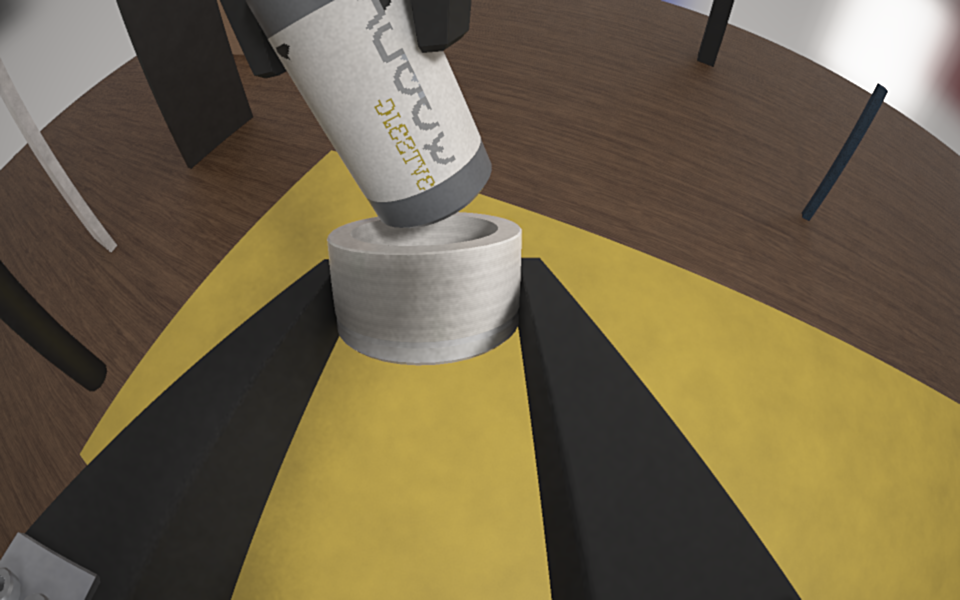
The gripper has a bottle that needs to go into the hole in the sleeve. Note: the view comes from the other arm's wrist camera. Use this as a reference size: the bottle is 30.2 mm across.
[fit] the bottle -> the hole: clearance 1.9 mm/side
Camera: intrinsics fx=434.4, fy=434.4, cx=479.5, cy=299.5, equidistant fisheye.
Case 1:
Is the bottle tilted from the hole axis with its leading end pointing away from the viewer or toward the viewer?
Away

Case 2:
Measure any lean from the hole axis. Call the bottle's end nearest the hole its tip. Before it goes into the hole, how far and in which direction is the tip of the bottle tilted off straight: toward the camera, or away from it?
24° away from the camera

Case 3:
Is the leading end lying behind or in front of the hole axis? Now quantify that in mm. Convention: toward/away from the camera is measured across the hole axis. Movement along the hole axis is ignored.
8.0 mm behind

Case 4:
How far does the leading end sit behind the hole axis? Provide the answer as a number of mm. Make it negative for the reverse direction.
8.0

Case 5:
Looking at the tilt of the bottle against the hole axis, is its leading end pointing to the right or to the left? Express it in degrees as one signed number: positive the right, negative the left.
23

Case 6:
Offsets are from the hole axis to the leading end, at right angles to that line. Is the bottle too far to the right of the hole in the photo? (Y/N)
Y
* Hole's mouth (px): (424, 227)
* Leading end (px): (436, 192)
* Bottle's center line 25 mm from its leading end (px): (390, 105)
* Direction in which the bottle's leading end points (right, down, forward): [0.35, 0.63, 0.69]
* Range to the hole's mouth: 10.1 cm
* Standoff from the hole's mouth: 7.2 mm
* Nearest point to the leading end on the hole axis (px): (423, 196)
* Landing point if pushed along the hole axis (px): (436, 220)
